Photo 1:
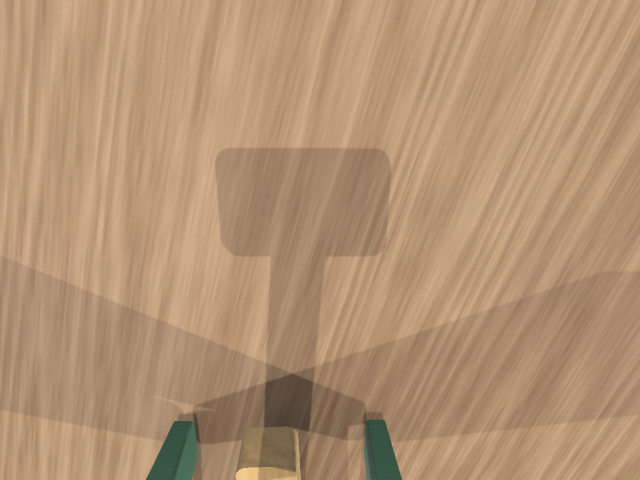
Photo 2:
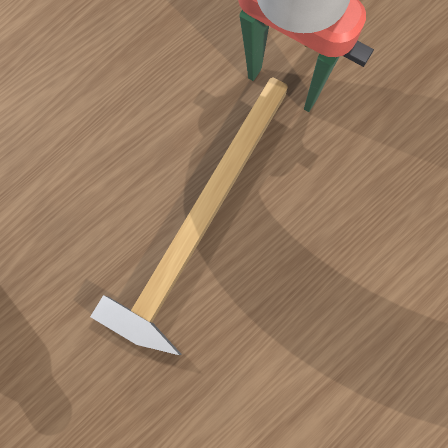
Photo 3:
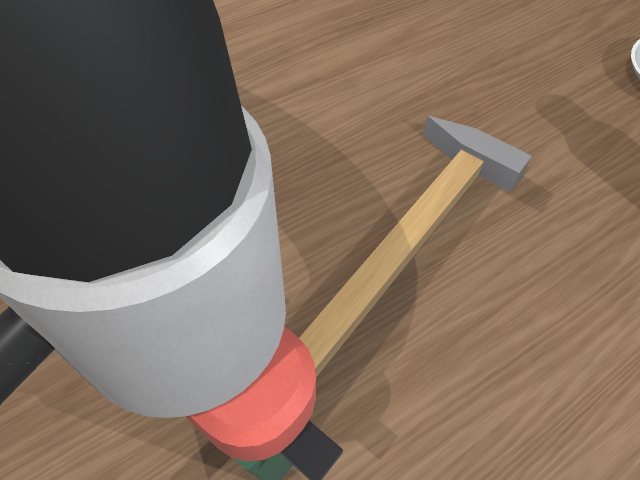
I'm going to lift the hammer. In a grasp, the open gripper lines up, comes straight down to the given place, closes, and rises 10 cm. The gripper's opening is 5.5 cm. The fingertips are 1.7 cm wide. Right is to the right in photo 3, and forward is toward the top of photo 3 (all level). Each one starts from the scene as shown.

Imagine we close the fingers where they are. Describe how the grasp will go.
It swings in the fingers, since they grip too far from its center of mass.

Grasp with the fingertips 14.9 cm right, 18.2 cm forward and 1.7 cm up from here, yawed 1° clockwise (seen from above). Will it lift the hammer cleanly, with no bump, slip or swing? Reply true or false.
false

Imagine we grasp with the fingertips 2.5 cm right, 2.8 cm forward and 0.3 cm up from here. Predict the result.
It swings in the fingers, since they grip too far from its center of mass.

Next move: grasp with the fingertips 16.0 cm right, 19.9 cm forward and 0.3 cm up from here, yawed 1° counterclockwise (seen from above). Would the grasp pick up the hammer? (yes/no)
no

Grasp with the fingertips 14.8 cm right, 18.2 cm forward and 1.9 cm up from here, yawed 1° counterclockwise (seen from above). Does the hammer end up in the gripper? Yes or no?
No

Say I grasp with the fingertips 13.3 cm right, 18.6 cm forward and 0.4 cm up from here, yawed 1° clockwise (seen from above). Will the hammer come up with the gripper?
Yes
